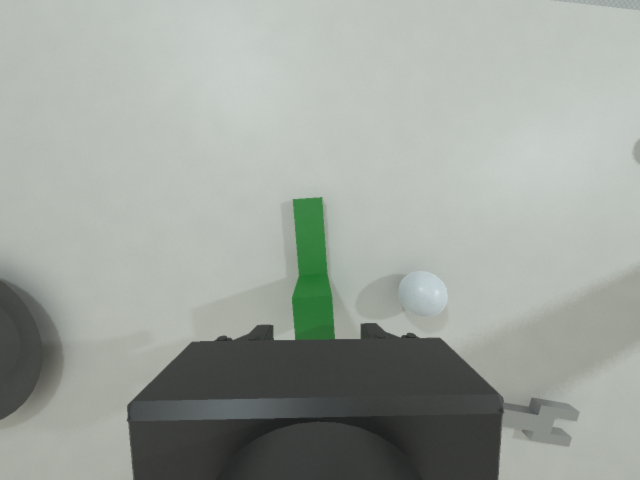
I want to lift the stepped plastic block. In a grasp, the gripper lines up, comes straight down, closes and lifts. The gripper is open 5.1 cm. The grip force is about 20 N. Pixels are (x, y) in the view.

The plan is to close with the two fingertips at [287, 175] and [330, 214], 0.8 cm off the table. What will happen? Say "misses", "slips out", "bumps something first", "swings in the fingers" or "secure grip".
slips out
